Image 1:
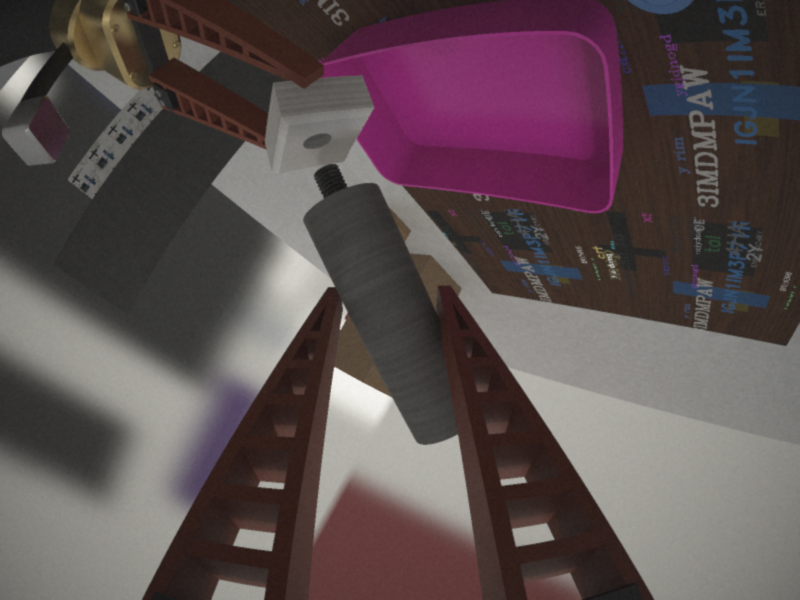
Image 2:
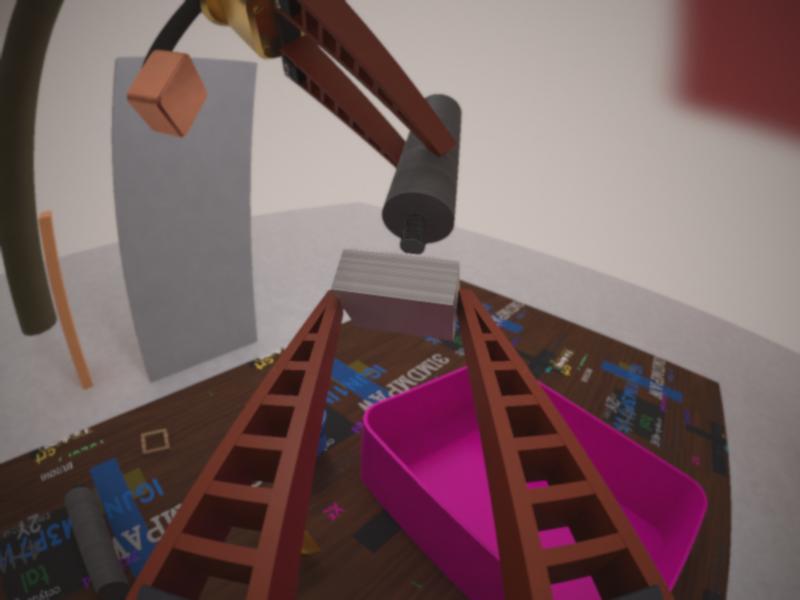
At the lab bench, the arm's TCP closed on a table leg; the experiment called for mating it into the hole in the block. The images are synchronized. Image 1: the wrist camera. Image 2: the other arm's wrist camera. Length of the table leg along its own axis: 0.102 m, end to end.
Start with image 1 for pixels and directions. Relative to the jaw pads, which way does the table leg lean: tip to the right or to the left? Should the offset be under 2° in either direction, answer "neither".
left
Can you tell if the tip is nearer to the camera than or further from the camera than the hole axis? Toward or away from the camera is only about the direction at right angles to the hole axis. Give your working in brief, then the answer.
Image 1: tip at (325, 170), hole at (317, 141)
Image 2: tip at (412, 247), hole at (395, 269)
Let g be the gap along the axis, d the offset away from image 1's camera, and s the offset to the right in image 1
s ≈ -0.2 mm
In image 1 it looks 11.4 mm out along the axis: 0.88 g + 0.47 d = 11.4
In image 2 it looks 4.0 mm across the axis (right is positive): 1.0 d - 0.07 s = 4.0
Solving: g = 10.8 mm, d = 4.0 mm
So: further
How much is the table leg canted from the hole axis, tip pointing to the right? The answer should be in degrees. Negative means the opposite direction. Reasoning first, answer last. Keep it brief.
Tip at (325, 170)
50 mm back along its center line: (383, 293)
If it were straight, that would be at (366, 300)
The difference has a component of 18.7 px to the right
At about 2.9 px/mm, that's 18.7 / 2.9 = 6.4 mm
Its back end leans asin(6.4 / 50) = 7° that way, so its tip points to the left
So: -7
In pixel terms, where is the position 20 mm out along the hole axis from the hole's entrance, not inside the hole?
(331, 188)
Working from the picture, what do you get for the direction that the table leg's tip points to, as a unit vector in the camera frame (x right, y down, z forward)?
[-0.43, -0.90, 0.01]
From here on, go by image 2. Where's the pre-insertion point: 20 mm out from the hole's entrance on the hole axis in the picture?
(406, 225)
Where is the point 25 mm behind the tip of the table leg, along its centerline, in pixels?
(421, 202)
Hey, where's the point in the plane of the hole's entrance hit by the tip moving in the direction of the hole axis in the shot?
(406, 272)
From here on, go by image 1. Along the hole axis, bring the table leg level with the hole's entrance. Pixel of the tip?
(318, 146)
